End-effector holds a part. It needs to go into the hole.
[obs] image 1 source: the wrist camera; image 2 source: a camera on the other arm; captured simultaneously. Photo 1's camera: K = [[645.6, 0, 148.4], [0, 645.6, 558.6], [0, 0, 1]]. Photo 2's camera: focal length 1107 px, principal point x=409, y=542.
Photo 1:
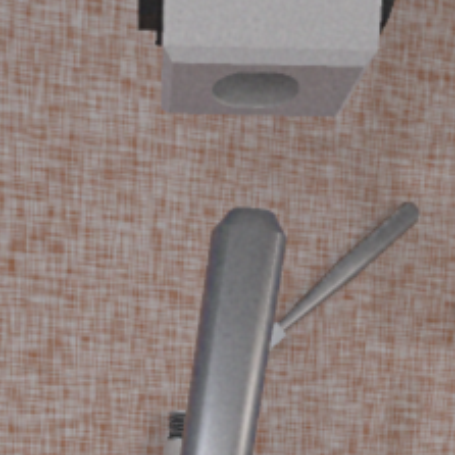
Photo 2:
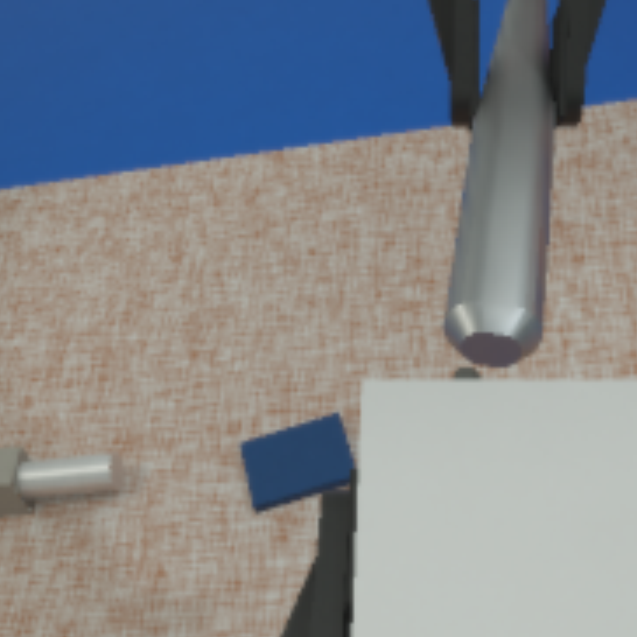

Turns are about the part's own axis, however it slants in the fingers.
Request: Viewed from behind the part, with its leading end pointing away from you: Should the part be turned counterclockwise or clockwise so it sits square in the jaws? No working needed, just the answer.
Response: clockwise
